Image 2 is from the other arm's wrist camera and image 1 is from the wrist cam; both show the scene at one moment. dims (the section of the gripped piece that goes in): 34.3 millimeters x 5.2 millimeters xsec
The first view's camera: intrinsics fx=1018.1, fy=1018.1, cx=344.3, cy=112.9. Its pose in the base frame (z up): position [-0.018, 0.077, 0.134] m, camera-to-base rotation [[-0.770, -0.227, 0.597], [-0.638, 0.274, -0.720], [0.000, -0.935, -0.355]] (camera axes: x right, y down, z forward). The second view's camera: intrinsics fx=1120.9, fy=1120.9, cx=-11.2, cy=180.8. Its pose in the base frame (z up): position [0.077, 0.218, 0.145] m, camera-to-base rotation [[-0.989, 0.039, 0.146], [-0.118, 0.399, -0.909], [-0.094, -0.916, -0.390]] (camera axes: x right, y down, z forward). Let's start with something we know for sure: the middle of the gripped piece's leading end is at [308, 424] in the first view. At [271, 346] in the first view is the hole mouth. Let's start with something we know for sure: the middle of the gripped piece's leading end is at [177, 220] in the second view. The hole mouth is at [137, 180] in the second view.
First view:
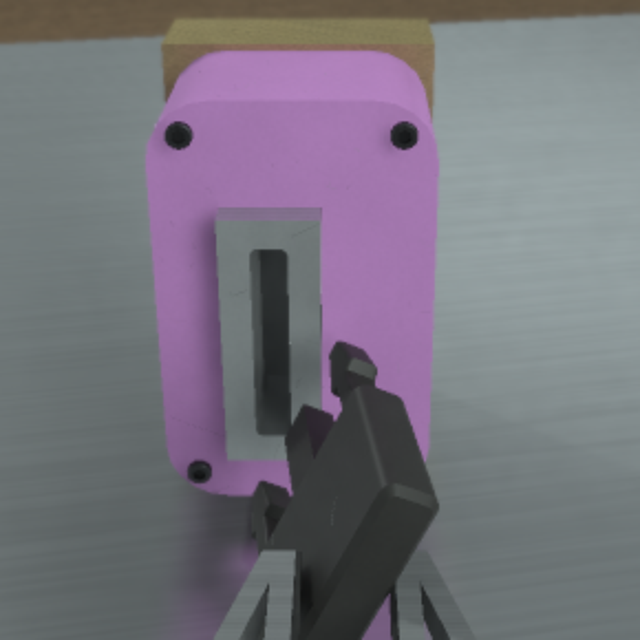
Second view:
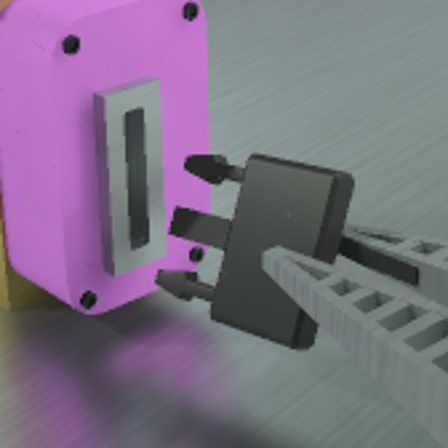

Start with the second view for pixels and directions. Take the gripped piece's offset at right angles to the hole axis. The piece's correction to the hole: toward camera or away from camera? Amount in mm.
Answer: Toward camera, 10.8 mm.

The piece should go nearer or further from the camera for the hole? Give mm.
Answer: Nearer, 10.8 mm.

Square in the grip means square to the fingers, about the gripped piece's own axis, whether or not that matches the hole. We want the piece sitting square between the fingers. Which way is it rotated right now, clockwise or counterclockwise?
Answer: Right now it's rotated clockwise, by 27°.

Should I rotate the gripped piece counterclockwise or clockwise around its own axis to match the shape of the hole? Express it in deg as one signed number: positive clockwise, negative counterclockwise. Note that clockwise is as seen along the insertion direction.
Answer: -27

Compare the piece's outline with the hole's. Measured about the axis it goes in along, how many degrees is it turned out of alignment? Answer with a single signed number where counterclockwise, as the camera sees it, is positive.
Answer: -27 degrees

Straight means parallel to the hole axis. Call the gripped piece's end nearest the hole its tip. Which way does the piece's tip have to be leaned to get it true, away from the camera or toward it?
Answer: Away

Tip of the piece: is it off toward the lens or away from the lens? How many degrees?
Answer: Toward the lens, 5°

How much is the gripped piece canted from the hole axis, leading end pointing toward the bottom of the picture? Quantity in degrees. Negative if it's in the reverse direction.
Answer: +7

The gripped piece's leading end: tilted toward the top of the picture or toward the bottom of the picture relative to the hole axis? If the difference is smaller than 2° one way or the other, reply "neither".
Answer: Down
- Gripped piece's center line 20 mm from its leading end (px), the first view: [323, 508]
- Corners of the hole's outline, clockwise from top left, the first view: [249, 249], [287, 249], [291, 435], [256, 435]
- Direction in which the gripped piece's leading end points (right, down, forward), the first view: [-0.14, -0.30, 0.94]
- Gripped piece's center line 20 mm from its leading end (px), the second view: [246, 240]
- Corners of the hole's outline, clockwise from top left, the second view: [123, 112], [143, 106], [149, 243], [130, 251]
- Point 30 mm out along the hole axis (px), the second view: [228, 220]
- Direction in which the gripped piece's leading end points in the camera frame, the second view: [-0.65, -0.19, 0.74]
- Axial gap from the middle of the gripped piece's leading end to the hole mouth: 6.6 mm
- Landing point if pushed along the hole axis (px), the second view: [158, 212]
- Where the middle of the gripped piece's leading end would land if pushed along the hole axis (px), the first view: [309, 398]

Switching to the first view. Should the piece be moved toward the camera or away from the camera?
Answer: toward the camera

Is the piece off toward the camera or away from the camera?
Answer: away from the camera
